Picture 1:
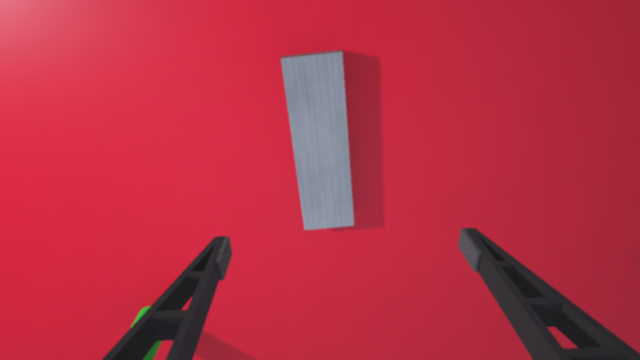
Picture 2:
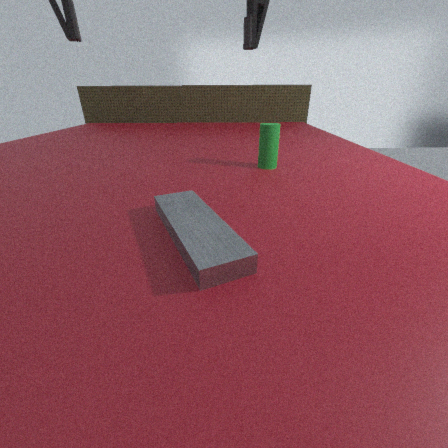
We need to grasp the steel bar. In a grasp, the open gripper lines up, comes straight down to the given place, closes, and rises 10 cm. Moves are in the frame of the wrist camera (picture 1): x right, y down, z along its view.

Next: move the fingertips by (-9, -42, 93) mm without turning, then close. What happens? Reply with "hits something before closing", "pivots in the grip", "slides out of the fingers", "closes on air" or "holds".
closes on air

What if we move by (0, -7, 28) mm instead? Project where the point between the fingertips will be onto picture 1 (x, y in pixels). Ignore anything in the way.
(341, 216)

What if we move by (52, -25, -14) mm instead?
(496, 177)

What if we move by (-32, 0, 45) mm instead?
(277, 226)

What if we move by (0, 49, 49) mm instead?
(338, 318)

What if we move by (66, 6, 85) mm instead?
(441, 226)

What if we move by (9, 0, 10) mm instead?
(365, 237)

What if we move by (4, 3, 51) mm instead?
(346, 230)

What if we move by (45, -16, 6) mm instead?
(453, 198)
